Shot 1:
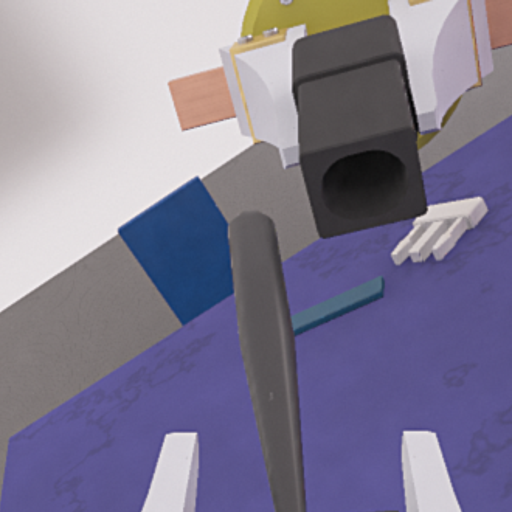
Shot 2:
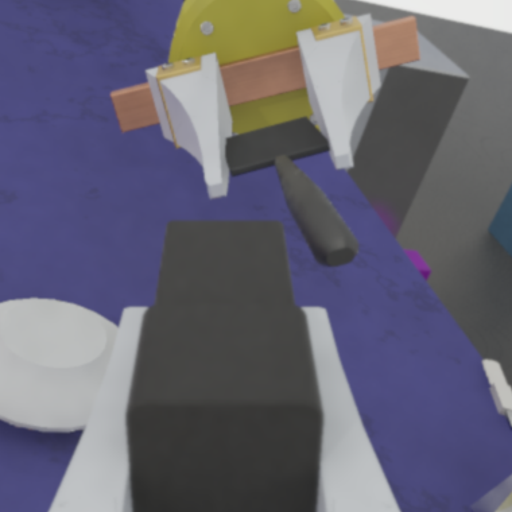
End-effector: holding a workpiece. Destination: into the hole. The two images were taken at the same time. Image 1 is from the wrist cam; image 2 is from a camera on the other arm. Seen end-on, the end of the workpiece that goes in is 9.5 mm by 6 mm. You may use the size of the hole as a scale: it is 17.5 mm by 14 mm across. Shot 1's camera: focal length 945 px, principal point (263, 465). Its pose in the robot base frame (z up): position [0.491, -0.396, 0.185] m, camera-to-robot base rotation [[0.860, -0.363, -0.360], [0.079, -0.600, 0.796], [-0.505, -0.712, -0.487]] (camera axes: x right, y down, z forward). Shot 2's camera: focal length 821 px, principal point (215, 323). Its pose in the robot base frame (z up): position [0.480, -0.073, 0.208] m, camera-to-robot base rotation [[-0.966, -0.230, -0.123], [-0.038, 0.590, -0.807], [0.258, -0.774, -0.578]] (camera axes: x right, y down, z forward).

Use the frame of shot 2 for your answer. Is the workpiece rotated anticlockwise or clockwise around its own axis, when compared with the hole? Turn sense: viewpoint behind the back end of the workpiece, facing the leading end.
Clockwise
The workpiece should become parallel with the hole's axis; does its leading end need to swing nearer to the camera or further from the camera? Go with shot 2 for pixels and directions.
Further
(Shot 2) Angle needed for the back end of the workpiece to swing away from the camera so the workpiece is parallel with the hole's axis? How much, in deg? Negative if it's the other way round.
-4
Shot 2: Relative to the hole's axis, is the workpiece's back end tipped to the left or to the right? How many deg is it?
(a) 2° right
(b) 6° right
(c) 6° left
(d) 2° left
c
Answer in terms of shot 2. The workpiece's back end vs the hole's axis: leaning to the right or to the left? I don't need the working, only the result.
Left
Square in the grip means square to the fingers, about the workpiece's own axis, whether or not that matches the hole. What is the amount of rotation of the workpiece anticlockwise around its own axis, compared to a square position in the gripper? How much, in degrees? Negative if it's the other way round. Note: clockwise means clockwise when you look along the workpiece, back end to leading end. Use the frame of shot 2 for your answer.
0
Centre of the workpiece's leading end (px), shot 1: (250, 218)
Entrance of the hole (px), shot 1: (364, 185)
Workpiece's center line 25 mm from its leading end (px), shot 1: (260, 291)
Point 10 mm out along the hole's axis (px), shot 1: (367, 209)
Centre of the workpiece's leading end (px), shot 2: (340, 257)
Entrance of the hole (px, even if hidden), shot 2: (224, 264)
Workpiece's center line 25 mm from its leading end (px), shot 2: (317, 219)
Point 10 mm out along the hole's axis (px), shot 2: (224, 243)
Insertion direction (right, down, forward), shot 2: [-0.01, 0.50, -0.86]
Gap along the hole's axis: 3 mm
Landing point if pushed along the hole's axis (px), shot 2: (342, 263)
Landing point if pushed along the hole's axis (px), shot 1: (250, 212)
